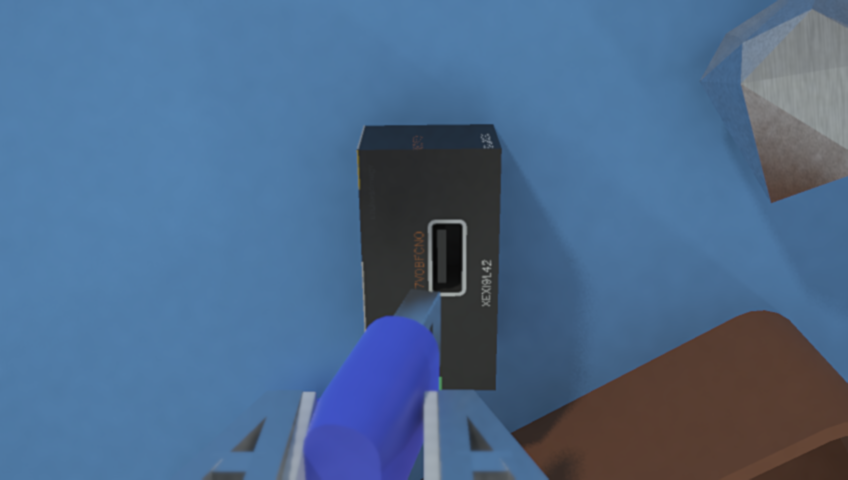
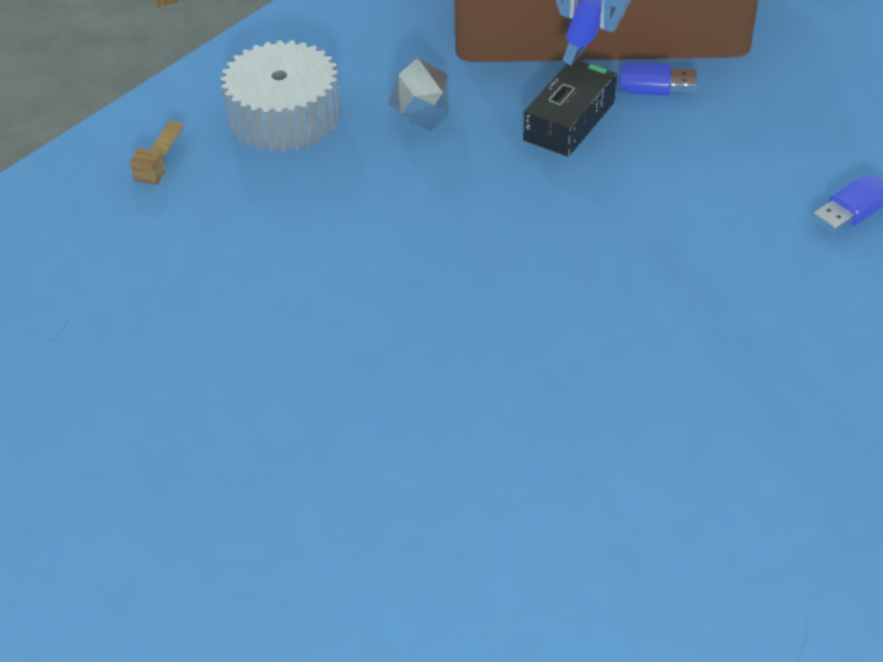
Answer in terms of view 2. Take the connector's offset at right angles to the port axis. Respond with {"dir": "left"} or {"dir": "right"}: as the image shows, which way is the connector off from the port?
{"dir": "right"}
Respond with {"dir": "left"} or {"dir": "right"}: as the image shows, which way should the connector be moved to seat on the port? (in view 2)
{"dir": "left"}
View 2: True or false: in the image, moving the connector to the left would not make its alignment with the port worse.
True
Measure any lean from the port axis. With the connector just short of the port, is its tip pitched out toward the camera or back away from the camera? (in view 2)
Back away from the camera
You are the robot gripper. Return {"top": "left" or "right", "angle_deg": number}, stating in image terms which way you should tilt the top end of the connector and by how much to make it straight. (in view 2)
{"top": "left", "angle_deg": 14}
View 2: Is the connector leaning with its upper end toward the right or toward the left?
Its upper end is leaning toward the right.
